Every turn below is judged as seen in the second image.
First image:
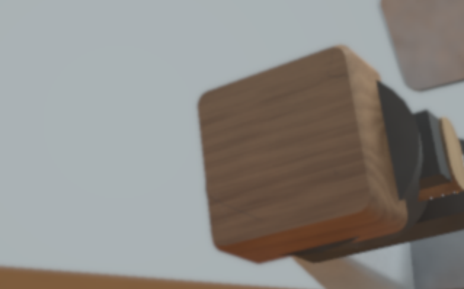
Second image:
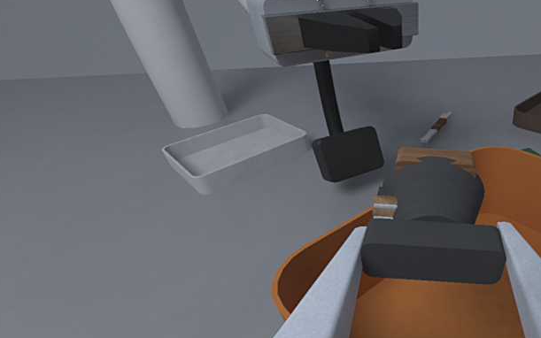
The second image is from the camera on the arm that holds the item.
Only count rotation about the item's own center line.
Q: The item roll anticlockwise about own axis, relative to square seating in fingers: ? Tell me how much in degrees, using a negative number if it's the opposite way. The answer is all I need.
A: -6

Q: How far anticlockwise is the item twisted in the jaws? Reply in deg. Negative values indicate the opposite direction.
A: -6
